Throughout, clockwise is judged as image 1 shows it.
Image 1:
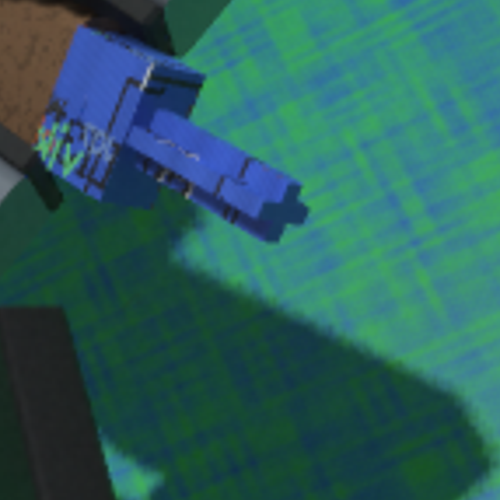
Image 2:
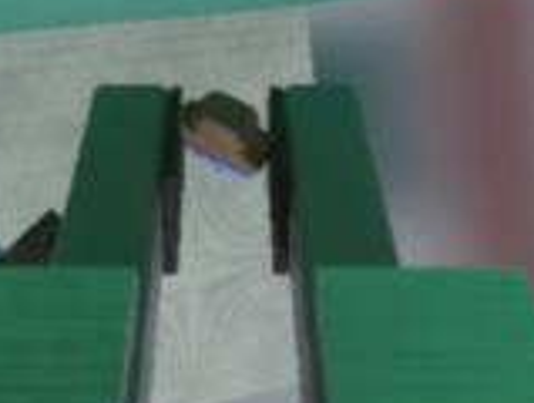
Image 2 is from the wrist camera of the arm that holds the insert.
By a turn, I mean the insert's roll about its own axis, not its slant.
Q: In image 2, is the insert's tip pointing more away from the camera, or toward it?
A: away

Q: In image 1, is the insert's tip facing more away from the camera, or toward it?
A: toward

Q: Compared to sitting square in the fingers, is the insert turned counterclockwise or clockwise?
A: counterclockwise

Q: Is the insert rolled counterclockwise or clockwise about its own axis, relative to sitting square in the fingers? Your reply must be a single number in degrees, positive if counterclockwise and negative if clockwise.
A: +25
